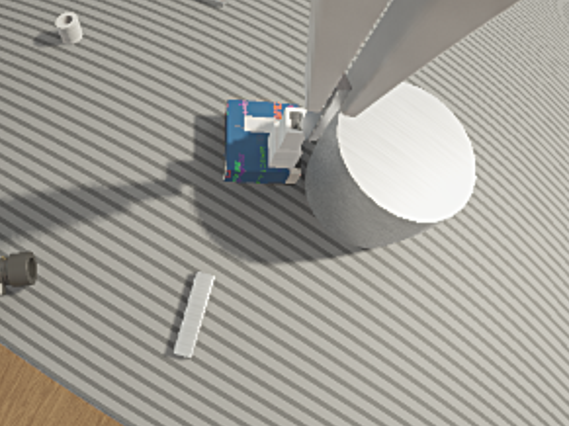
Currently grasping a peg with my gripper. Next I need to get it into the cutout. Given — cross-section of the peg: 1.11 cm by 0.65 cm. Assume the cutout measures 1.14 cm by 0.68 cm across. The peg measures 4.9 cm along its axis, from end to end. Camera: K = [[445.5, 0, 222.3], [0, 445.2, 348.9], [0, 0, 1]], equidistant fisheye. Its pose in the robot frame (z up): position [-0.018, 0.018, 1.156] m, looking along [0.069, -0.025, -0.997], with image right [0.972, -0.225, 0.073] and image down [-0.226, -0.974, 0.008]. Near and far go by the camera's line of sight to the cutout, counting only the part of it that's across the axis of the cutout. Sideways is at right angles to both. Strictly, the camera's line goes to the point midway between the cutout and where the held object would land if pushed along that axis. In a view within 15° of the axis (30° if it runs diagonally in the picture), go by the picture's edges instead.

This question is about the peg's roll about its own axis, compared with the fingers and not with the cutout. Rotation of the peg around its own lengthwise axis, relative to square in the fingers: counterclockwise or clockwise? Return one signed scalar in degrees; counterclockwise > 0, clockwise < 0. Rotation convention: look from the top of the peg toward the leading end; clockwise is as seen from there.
18
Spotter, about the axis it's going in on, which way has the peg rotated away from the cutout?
Counterclockwise
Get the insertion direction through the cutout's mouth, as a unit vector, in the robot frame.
[0.00, 0.00, -1.00]
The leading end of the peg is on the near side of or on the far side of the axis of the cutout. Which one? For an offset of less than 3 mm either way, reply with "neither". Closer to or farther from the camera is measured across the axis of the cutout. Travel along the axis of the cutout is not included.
near side
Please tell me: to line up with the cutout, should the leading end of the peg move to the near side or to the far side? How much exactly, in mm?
5.3 mm to the far side
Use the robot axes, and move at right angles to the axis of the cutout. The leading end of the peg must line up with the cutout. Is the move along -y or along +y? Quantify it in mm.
9.1 mm +y
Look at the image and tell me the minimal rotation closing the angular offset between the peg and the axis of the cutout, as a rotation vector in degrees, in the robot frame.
[-1, 0, 0]
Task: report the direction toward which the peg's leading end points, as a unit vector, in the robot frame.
[-0.01, 0.01, -1.00]
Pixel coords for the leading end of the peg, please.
[308, 131]
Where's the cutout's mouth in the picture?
[296, 120]
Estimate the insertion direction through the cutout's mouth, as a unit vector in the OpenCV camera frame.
[-0.07, -0.01, 1.00]
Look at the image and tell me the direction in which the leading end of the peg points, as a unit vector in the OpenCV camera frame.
[-0.08, -0.02, 1.00]
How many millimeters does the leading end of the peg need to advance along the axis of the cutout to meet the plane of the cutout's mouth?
4.5 mm
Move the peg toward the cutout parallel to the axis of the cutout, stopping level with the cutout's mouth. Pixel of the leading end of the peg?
[306, 135]
